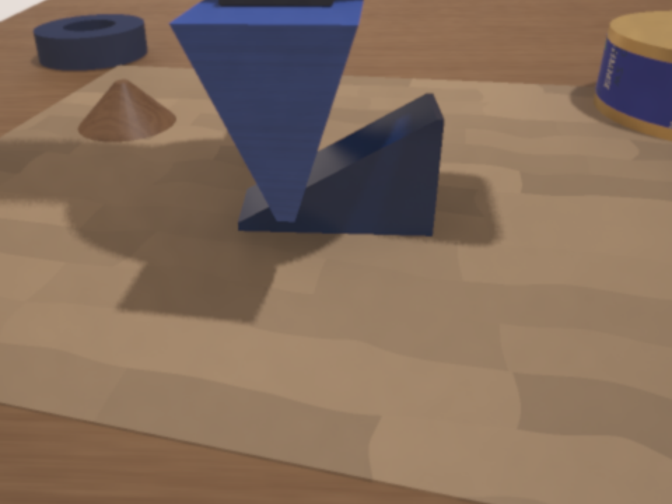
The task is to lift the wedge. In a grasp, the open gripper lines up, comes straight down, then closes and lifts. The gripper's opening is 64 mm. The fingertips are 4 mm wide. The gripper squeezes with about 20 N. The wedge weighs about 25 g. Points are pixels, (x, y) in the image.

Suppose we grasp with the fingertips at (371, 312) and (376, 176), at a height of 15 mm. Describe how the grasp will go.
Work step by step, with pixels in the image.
Way in: a finger hits the wedge at (383, 130).
Answer: A finger hits the wedge on the way in.
